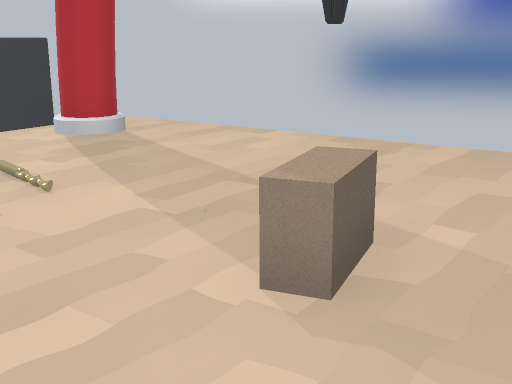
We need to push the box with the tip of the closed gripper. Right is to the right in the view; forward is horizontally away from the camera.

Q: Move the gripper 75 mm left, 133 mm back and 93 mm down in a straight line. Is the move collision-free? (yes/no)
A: yes
